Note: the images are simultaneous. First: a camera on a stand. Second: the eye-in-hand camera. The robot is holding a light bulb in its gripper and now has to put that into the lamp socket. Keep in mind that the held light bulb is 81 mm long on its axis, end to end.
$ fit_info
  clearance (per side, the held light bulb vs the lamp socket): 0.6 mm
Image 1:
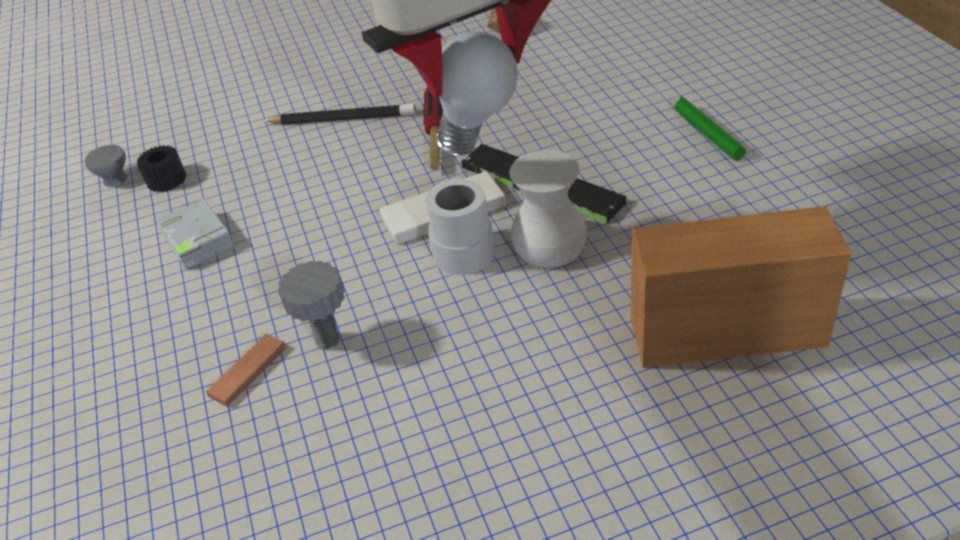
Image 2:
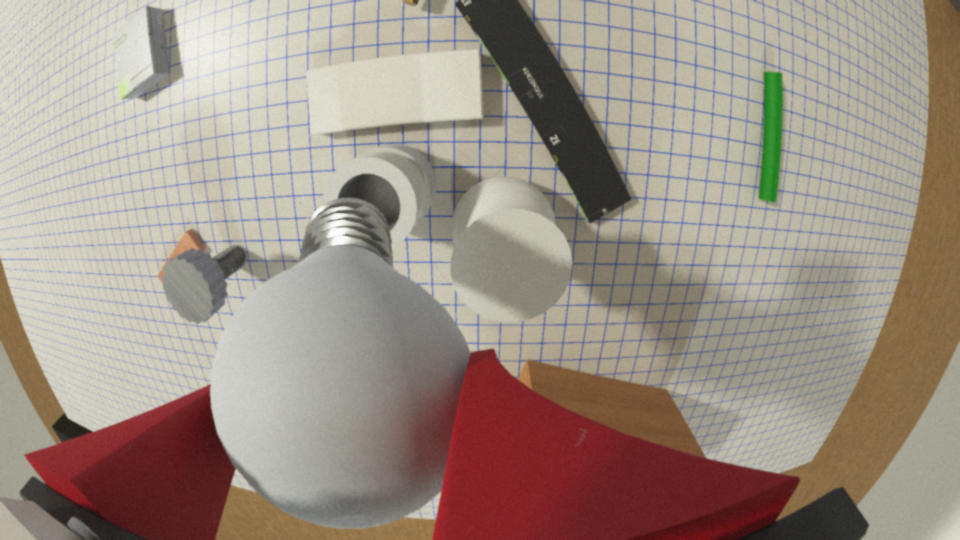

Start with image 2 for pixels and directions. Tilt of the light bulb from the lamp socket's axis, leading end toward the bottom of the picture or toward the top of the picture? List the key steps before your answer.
Leading end at (348, 234)
50 mm back along its center line: (344, 367)
If it were straight, that would be at (265, 315)
The difference has a component of 60.0 px toward the bottom of the picture
At about 4.57 px/mm, that's 60.0 / 4.57 = 13.1 mm
Its back end leans asin(13.1 / 50) = 15° that way, so its leading end points toward the top of the picture
Answer: Up
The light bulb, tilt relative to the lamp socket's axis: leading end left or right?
Left
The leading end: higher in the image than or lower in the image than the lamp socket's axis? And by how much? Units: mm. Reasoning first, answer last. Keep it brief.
Leading end at (348, 234), lamp socket at (367, 206)
Gap along the axis ≈ 42.0 mm
Pushed straight in, it lands at (382, 203)
Its miss has a component of 2.5 px toward the top of the picture
Scale that way ≈ 2.44 px/mm
Offset = 2.5 / 2.44 = 1.0 mm
Answer: 1.0 mm higher
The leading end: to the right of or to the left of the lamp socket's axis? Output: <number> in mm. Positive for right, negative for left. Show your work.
Leading end at (348, 234), lamp socket at (367, 206)
Gap along the axis ≈ 42.0 mm
Pushed straight in, it lands at (382, 203)
Its miss has a component of 14.4 px right
Scale that way ≈ 2.38 px/mm
Offset = 14.4 / 2.38 = 6.1 mm
Answer: 6.1
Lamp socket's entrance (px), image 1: (455, 197)
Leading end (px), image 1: (455, 142)
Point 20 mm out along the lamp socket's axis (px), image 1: (451, 173)
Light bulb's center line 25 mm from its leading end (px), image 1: (463, 113)
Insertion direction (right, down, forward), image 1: [0.10, 0.72, 0.68]
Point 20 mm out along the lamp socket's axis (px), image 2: (352, 219)
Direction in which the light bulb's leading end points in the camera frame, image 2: [-0.25, -0.58, 0.77]
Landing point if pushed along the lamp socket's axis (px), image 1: (463, 193)
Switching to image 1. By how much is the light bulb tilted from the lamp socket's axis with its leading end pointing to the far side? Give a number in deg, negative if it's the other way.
12
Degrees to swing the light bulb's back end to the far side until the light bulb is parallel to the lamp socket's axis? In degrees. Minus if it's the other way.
12
